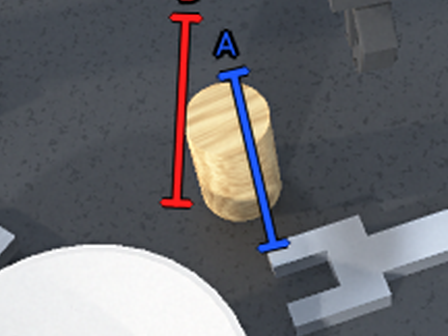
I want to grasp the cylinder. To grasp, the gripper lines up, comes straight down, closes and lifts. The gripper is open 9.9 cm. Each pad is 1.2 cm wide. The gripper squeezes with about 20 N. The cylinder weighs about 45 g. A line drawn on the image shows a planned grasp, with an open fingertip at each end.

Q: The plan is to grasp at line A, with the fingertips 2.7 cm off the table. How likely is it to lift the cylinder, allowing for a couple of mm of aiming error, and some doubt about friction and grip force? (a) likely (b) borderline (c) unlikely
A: a
